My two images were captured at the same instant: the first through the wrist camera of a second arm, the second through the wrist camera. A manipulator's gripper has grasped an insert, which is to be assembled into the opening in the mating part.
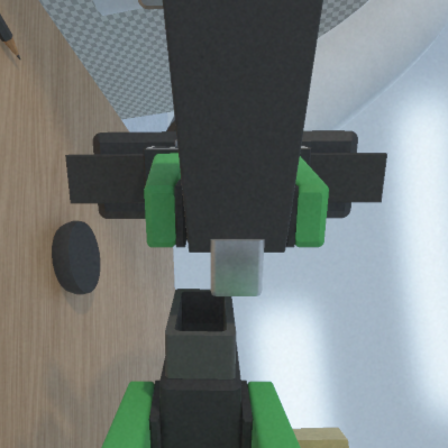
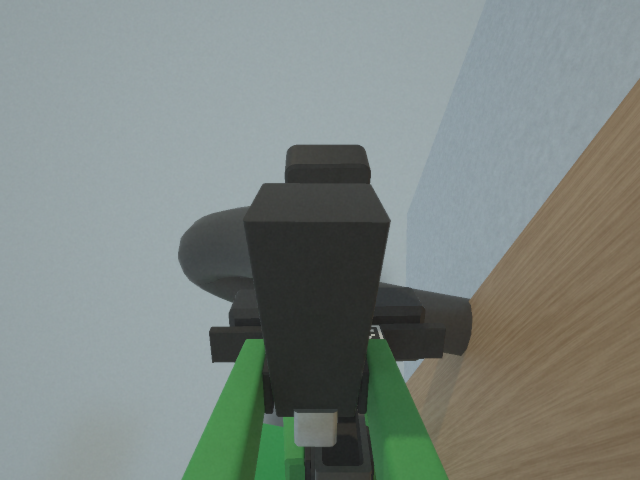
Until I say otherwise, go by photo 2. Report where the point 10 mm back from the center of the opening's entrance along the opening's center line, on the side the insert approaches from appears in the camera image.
(341, 401)
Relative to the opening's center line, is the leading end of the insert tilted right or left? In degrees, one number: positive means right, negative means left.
-0.6
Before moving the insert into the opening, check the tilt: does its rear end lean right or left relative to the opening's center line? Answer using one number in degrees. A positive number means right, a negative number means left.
+0.6
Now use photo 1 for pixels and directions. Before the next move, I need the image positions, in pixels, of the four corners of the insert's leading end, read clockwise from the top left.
(211, 263), (251, 263), (261, 296), (211, 296)
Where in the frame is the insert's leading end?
(233, 277)
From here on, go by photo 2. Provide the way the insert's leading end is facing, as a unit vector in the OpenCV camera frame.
[-0.01, 0.93, 0.38]
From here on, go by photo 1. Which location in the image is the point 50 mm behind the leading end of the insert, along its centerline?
(237, 47)
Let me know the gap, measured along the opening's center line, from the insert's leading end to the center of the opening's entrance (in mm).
7.7 mm
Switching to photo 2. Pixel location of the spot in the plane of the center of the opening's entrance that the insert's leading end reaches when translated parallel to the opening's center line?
(315, 429)
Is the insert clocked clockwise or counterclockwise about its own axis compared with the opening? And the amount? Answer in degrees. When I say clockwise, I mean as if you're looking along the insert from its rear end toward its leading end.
Counterclockwise, 0.3 degrees
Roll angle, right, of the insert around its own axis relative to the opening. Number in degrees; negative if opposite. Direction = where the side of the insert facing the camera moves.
+0.3
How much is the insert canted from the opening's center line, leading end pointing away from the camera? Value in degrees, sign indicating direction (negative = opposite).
-1.3
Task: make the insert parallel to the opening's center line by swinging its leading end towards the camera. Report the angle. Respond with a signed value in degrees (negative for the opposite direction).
-1.3
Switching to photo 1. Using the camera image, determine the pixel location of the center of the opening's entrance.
(202, 309)
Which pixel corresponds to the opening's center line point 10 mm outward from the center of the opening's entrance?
(202, 269)
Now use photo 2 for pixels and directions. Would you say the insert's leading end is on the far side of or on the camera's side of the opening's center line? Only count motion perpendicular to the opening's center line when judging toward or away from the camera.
Camera's side
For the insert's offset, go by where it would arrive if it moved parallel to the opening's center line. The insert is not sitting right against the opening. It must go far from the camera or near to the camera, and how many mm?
Far from the camera, by 1.4 mm.
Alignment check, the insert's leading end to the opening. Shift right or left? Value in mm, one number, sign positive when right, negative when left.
+7.6
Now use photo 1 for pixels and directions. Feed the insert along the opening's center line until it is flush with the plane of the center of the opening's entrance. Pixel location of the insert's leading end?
(232, 307)
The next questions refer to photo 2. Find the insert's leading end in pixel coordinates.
(315, 410)
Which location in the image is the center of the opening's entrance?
(340, 426)
